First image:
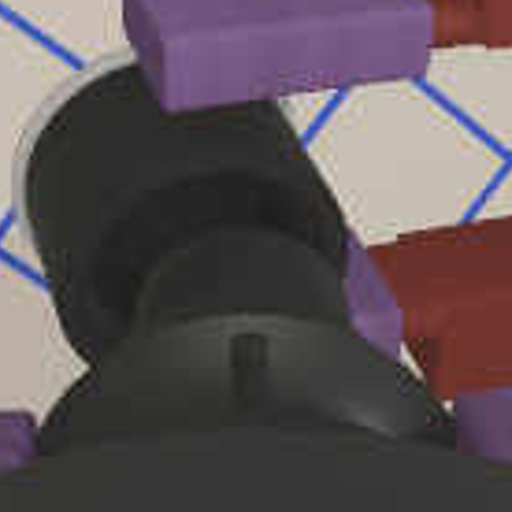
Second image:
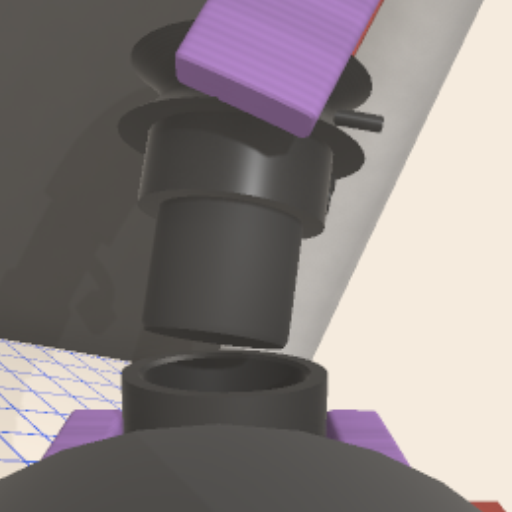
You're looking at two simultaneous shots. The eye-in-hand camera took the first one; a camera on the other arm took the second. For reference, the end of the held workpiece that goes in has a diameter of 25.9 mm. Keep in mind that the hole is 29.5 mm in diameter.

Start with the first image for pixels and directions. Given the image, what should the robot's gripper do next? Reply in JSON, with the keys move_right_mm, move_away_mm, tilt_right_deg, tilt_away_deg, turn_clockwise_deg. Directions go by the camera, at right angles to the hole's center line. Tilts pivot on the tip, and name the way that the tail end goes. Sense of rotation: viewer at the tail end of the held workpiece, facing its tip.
{"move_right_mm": -2.0, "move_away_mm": -2.7, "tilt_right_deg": 12, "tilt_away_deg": 13, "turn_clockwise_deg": 0}
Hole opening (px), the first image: [205, 278]
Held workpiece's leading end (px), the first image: [242, 318]
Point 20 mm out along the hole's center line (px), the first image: [253, 383]
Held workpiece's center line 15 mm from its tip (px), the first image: [244, 388]
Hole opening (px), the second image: [224, 370]
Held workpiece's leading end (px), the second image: [213, 338]
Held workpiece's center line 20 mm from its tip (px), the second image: [229, 227]
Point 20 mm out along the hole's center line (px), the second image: [224, 259]
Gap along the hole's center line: 6.3 mm
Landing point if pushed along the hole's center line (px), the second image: [213, 373]
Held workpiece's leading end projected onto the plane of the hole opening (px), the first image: [227, 286]
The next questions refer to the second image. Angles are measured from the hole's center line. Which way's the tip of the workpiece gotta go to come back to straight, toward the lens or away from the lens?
Away
